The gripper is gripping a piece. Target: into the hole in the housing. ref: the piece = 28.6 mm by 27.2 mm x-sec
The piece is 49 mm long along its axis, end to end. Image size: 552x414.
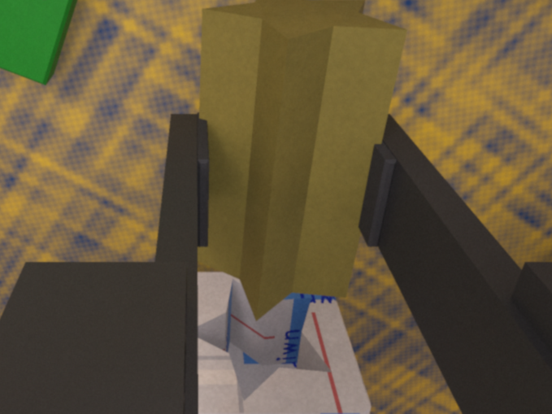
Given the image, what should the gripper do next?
Move the piece 0.9 mm to the left and 1.2 mm nearer to the camera. Then push it straight in.
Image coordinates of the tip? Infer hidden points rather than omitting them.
(271, 261)
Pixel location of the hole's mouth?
(260, 331)
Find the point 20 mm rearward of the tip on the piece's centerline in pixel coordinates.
(282, 175)
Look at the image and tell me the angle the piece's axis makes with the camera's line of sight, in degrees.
48°
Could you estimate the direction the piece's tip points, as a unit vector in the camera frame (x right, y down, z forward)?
[-0.02, 0.89, 0.45]
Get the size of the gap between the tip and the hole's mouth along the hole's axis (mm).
18.8 mm
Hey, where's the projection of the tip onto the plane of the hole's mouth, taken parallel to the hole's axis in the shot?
(265, 328)
